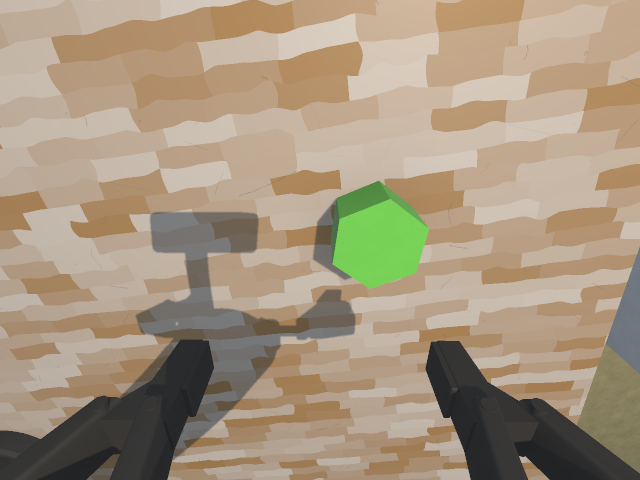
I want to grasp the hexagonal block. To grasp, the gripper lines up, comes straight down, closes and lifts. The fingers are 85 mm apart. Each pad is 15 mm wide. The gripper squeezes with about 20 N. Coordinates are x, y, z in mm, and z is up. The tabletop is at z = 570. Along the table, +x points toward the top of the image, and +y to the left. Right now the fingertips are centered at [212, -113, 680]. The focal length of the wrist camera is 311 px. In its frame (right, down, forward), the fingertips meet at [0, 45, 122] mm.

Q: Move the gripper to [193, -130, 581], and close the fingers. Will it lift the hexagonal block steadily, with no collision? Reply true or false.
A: false

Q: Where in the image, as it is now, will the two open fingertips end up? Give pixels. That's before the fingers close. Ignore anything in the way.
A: [285, 267] and [405, 267]

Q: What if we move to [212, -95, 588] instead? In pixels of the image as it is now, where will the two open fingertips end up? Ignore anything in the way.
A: [229, 246] and [358, 247]

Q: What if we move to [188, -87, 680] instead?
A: [160, 396] and [357, 397]

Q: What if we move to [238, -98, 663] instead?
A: [178, 276] and [386, 277]

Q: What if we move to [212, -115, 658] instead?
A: [232, 316] and [417, 317]

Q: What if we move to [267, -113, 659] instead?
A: [207, 204] and [432, 205]

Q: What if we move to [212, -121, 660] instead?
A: [243, 320] and [431, 321]

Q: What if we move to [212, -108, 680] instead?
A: [198, 353] and [414, 354]

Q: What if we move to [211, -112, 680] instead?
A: [209, 356] and [424, 357]
